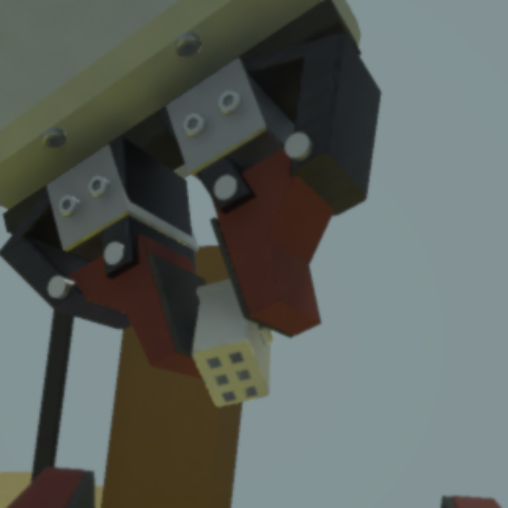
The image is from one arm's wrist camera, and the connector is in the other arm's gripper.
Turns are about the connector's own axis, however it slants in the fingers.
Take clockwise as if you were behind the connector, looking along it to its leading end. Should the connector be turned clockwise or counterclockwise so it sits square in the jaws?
Clockwise
